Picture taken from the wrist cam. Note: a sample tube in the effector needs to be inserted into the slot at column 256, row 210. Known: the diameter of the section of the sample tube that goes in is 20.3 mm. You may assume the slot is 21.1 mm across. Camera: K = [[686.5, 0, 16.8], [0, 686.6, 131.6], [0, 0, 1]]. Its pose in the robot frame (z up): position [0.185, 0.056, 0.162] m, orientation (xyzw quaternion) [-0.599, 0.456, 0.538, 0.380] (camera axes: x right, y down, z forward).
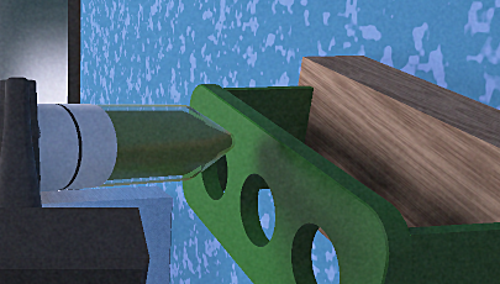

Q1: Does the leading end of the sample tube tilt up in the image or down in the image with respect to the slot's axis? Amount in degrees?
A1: up, 1 degree

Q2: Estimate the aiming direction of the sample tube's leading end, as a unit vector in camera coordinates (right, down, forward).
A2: [0.85, -0.02, 0.52]

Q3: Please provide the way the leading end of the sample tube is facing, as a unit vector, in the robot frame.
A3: [-0.14, 0.38, -0.91]

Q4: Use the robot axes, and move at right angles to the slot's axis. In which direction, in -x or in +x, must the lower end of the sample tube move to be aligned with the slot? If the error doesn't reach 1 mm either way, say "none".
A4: -x

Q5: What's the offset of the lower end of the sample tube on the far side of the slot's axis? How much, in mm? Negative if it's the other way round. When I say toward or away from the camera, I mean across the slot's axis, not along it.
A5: -5.8

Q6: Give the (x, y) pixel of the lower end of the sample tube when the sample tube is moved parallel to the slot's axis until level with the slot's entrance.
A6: [261, 139]

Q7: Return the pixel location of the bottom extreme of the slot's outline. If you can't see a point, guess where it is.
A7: [259, 246]

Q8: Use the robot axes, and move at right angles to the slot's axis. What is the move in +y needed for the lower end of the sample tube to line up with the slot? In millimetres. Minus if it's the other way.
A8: -2.1

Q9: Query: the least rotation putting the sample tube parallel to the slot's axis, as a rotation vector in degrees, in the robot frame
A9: [-23, -8, 0]

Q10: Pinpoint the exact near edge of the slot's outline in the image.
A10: [274, 211]

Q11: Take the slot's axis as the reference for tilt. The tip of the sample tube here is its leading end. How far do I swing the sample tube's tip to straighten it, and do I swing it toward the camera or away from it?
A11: 24°, toward the camera

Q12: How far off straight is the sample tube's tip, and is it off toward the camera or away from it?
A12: 24°, away from the camera

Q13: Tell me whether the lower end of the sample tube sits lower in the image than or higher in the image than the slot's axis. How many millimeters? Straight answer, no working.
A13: higher, 19.9 mm

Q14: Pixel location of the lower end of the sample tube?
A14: [228, 141]

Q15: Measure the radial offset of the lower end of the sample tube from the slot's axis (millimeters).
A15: 20.7 mm
